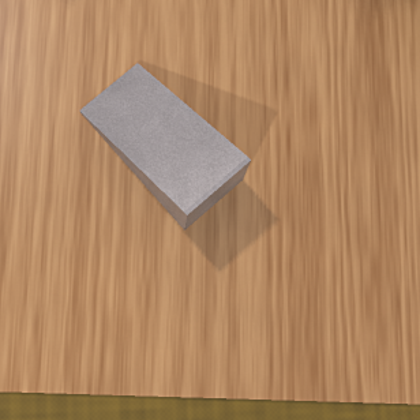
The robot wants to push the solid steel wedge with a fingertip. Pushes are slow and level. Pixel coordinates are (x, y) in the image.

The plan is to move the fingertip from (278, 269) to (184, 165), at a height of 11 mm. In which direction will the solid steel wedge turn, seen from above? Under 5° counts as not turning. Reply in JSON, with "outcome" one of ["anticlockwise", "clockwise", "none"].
{"outcome": "none"}
